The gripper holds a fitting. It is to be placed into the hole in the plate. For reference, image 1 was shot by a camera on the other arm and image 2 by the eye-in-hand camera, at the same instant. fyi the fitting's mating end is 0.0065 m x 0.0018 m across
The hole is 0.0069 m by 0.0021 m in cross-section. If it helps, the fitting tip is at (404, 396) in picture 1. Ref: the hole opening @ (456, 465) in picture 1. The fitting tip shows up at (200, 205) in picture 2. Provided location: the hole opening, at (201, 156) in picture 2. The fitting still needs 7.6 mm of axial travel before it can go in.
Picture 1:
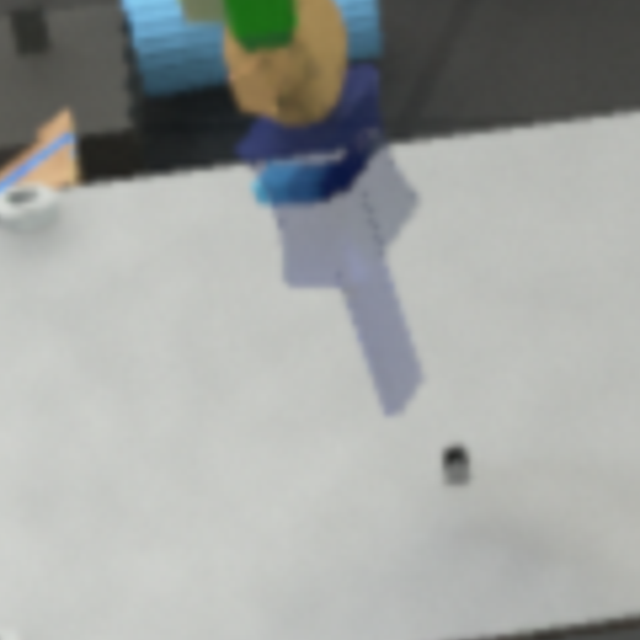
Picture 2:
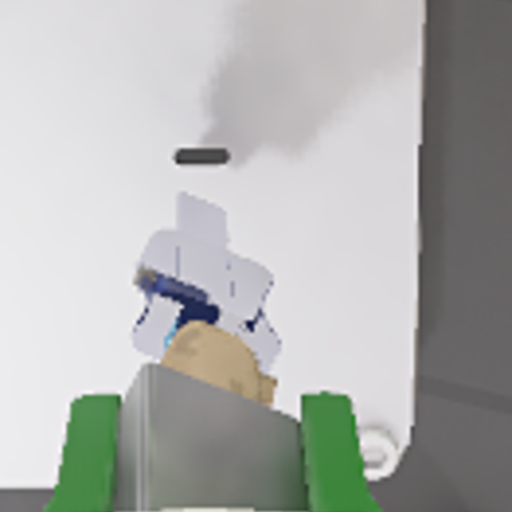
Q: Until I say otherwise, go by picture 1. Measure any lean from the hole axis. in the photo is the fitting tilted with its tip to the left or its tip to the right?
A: right
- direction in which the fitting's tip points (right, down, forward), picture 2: [-0.03, -0.37, 0.93]
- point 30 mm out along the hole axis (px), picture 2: (199, 250)
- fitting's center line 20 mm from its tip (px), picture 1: (337, 198)
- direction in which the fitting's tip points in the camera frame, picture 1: [0.21, 0.79, 0.57]
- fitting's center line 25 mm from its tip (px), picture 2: (205, 323)
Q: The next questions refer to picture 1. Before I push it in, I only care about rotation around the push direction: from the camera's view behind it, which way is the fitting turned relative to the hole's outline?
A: Clockwise
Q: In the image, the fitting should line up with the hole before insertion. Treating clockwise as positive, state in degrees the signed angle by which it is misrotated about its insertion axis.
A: +26°
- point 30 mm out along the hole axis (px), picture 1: (409, 157)
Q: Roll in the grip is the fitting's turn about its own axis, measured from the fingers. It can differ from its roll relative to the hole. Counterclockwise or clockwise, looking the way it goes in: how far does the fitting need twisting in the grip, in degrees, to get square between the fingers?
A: counterclockwise, 26 degrees
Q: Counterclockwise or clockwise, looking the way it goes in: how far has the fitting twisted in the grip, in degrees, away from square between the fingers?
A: clockwise, 26 degrees
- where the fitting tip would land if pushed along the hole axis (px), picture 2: (201, 183)
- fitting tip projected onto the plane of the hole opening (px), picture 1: (416, 471)
